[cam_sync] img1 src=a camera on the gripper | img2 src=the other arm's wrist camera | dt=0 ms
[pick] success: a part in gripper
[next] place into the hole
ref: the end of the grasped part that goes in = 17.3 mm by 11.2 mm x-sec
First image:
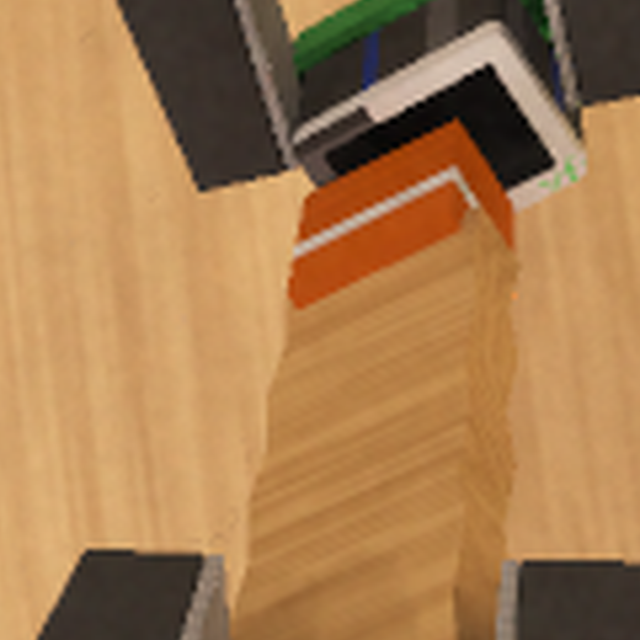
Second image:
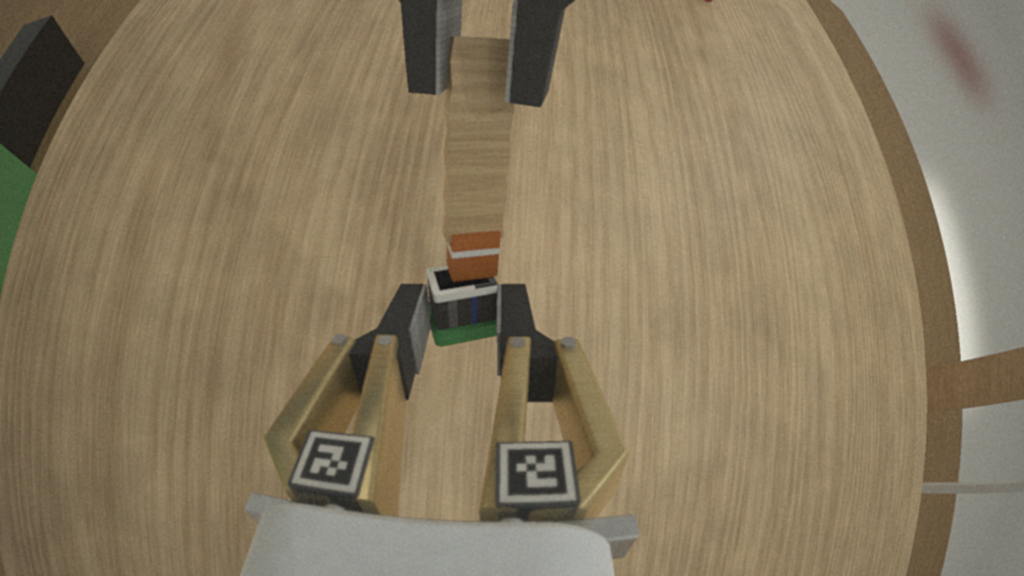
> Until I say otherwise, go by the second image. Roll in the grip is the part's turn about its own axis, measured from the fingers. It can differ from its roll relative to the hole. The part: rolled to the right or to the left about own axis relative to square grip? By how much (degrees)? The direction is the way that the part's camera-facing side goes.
29.4° right
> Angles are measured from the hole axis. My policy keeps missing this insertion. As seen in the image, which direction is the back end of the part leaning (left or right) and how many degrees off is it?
Right, 2.5 degrees
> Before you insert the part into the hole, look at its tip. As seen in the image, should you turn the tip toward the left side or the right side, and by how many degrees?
The right side, 2.5 degrees
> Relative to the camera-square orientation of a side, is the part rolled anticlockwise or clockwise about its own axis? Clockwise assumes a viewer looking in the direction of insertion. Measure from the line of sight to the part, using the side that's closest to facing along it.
Anticlockwise
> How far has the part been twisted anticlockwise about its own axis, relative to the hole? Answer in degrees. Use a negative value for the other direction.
-1.0
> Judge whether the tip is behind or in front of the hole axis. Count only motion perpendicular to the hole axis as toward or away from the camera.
Behind
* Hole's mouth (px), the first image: (440, 159)
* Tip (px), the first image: (410, 198)
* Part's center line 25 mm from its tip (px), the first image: (395, 339)
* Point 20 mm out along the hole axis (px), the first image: (438, 262)
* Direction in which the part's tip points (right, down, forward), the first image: [-0.04, -0.62, 0.78]
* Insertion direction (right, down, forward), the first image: [-0.08, -0.60, 0.80]
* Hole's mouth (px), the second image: (461, 276)
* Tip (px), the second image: (471, 271)
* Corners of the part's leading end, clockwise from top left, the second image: (447, 265), (488, 261), (496, 276), (453, 281)
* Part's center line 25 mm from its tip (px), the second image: (473, 211)
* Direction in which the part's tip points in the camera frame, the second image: [-0.08, 0.83, 0.56]
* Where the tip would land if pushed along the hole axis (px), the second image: (471, 272)
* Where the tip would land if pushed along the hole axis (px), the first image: (410, 195)
